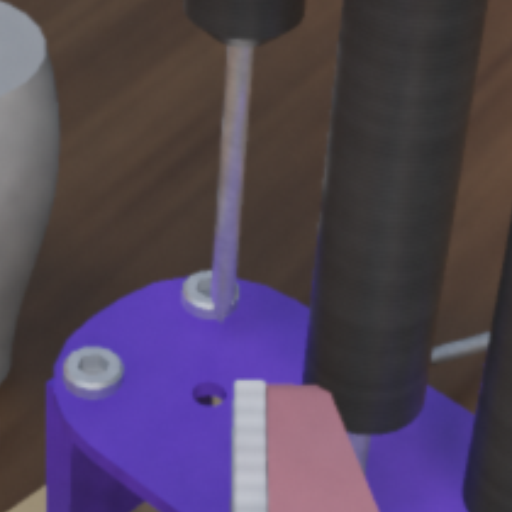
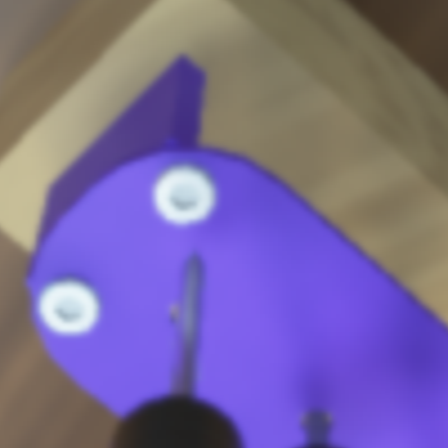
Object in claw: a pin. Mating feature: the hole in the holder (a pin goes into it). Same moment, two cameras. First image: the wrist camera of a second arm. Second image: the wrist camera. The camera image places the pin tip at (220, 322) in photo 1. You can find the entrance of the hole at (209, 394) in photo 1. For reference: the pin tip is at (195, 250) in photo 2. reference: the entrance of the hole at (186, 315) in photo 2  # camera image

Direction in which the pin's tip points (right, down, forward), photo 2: [0.01, -0.53, 0.85]
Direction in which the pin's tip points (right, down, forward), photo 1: [-0.06, 0.81, 0.58]
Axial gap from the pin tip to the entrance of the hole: 1.8 mm

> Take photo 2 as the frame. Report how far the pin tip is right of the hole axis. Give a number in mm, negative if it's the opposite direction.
0.3
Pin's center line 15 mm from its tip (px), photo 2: (187, 337)

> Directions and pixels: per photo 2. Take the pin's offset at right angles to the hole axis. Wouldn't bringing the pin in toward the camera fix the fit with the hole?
No
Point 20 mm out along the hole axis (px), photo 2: (175, 440)
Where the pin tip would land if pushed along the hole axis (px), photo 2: (195, 241)
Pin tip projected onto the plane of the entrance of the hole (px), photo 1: (219, 337)
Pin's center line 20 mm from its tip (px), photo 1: (234, 131)

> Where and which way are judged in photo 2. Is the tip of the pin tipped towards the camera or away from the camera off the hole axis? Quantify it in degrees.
0.6° away
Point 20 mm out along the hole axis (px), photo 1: (222, 205)

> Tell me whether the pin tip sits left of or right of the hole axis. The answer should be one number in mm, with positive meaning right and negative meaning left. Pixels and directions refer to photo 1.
0.5

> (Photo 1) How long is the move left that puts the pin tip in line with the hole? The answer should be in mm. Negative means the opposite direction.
0.5
